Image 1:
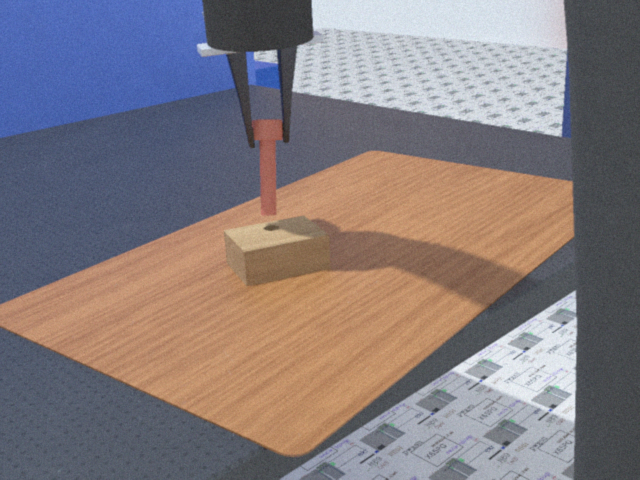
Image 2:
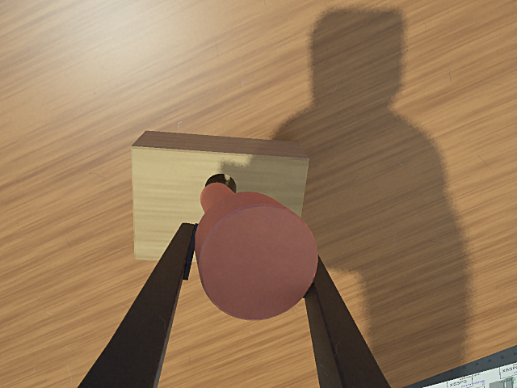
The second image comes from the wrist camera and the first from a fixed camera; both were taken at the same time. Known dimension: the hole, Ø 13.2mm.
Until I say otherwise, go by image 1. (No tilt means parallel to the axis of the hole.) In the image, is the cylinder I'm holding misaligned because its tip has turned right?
No
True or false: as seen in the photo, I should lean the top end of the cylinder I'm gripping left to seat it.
True
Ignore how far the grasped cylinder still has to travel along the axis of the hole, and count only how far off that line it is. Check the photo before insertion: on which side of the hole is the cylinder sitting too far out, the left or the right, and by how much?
The left, 1.3 mm
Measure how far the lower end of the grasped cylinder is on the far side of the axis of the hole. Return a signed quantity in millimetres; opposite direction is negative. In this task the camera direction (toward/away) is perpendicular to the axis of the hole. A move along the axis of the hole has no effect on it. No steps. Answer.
-0.4
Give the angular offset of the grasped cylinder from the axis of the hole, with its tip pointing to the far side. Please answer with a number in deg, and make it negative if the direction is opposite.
-15
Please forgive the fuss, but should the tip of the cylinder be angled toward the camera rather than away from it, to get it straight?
No
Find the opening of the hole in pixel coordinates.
(271, 227)
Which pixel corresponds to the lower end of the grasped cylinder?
(268, 214)
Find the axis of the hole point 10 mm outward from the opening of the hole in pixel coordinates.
(270, 216)
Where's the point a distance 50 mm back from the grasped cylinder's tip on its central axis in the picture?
(267, 153)
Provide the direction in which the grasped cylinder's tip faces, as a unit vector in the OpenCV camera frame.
[0.01, 0.99, 0.12]
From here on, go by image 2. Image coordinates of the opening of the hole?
(220, 188)
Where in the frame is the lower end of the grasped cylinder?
(216, 198)
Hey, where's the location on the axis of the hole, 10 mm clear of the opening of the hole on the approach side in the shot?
(220, 197)
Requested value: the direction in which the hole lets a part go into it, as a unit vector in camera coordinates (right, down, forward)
[-0.08, -0.37, 0.93]
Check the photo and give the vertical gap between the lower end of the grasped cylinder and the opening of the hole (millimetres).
11.7 mm
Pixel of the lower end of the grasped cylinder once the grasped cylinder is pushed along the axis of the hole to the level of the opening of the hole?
(217, 188)
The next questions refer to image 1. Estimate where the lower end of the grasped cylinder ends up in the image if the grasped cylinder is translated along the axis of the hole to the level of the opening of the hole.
(269, 228)
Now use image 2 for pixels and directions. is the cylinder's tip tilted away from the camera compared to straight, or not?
yes
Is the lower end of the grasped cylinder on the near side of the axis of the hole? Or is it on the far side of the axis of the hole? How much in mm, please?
Near side, 0.1 mm
